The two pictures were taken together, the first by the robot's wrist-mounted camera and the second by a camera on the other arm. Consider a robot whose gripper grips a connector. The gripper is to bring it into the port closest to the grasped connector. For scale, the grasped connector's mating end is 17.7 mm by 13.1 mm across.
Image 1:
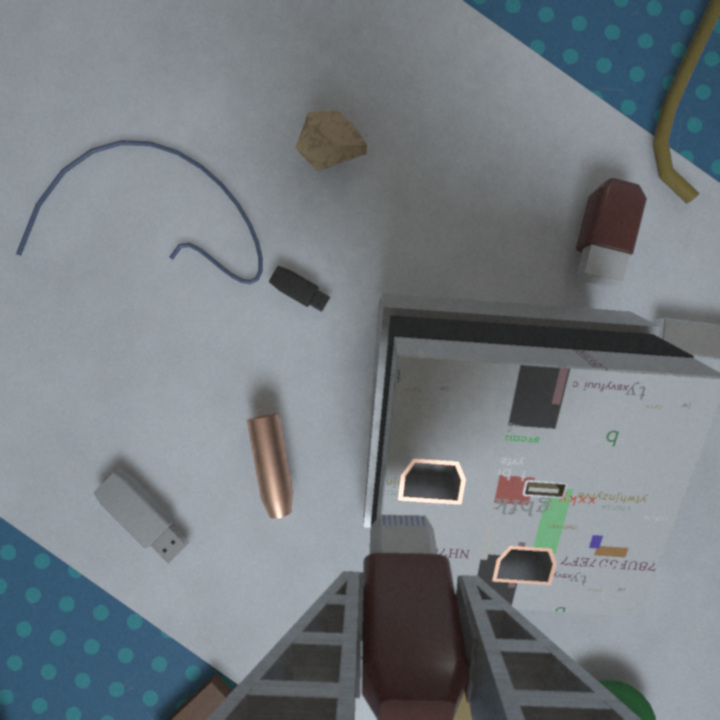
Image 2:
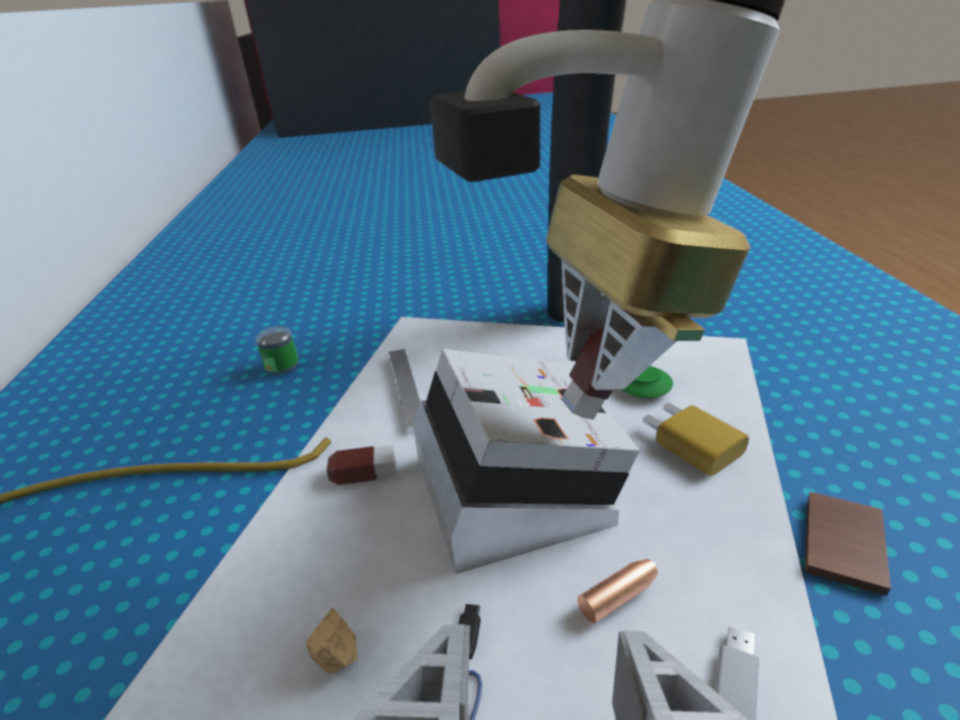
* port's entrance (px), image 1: (432, 481)
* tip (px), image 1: (401, 530)
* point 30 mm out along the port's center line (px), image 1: (447, 550)
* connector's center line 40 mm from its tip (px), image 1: (414, 686)
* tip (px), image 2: (575, 408)
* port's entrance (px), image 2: (549, 427)
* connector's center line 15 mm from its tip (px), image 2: (589, 384)
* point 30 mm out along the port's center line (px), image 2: (568, 381)
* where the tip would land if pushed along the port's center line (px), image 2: (562, 440)
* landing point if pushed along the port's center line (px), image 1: (397, 486)

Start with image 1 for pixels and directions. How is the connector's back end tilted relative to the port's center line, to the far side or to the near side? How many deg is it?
far side, 8°

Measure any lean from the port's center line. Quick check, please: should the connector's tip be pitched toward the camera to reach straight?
No

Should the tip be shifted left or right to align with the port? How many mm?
right, 11.4 mm

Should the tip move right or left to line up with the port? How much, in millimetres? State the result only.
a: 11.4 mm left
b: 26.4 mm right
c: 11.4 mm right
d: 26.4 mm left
c

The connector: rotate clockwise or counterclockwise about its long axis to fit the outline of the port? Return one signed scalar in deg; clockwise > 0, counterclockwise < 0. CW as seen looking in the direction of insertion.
3

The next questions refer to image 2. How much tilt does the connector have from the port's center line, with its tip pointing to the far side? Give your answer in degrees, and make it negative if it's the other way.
-5

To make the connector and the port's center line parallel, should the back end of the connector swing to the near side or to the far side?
near side
